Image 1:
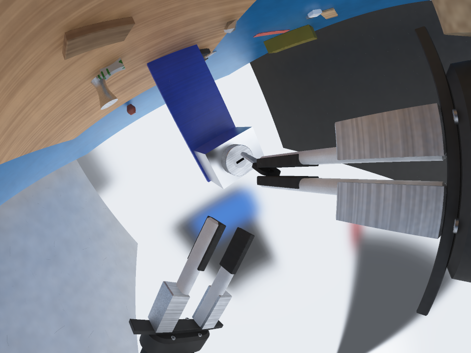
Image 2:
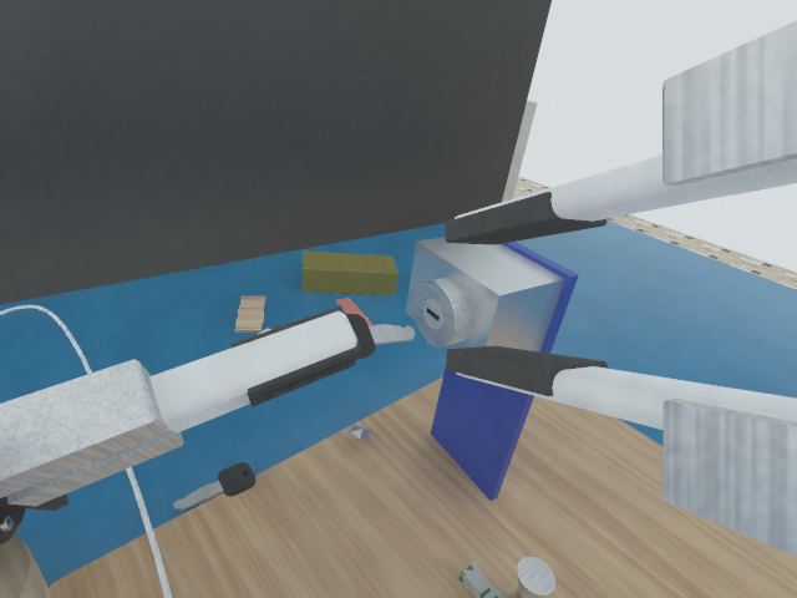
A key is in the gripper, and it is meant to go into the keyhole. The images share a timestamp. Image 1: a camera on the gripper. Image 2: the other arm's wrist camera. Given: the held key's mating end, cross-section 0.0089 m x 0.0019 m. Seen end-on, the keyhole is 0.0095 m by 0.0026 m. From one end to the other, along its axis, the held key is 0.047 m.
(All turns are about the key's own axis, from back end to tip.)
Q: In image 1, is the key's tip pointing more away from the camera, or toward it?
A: away

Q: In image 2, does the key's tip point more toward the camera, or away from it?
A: away
